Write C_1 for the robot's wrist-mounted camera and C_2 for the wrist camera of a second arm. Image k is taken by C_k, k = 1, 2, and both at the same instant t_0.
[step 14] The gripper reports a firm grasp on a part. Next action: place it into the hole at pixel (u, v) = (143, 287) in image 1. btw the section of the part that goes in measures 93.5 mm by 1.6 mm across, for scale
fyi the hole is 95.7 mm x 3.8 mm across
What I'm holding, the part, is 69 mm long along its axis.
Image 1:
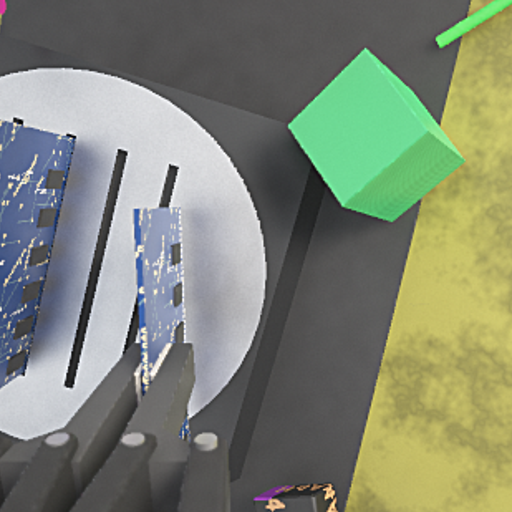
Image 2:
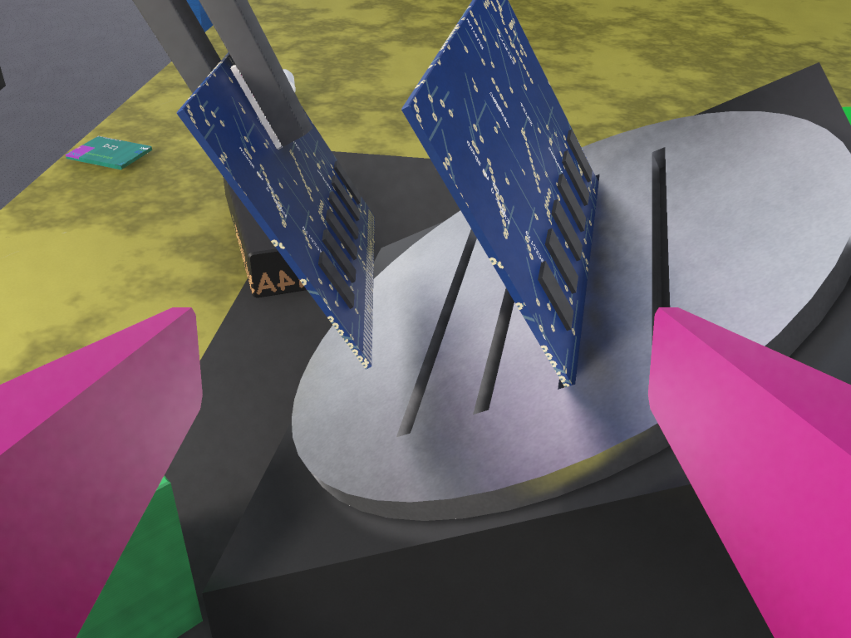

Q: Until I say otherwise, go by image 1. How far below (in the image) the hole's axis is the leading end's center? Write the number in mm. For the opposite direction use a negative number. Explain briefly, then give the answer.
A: Leading end at x=183, y=334, hole at x=143, y=287
Gap along the axis ≈ 11.8 mm
Pushed straight in, it lands at x=187, y=327
Its miss has a component of 40.4 px toward the bottom of the picture
Scale that way ≈ 2.52 px/mm
Offset = 40.4 / 2.52 = 16.0 mm
Answer: 16.0
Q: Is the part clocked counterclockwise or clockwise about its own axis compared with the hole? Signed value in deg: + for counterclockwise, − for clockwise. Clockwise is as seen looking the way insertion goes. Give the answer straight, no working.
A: 17
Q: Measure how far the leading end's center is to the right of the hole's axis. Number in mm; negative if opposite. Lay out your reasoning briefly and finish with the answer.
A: Leading end at x=183, y=334, hole at x=143, y=287
Gap along the axis ≈ 11.8 mm
Pushed straight in, it lands at x=187, y=327
Its miss has a component of 42.0 px right
Scale that way ≈ 2.58 px/mm
Offset = 42.0 / 2.58 = 16.3 mm
Answer: 16.3
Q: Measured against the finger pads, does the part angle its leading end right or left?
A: Left
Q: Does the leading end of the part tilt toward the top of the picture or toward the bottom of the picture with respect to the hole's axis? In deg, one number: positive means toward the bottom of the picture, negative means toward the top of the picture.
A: 1
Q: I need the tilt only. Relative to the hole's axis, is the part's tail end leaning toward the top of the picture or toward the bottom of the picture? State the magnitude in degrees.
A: Up, 1°
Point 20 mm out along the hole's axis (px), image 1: x=131, y=295
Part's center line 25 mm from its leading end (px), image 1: x=172, y=349
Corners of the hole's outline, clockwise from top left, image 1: x=168, y=164, x=178, y=167, x=120, y=400, x=111, y=398
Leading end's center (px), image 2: x=371, y=280
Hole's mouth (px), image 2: x=446, y=311
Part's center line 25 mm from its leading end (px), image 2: x=321, y=207
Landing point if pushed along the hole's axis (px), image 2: x=393, y=312
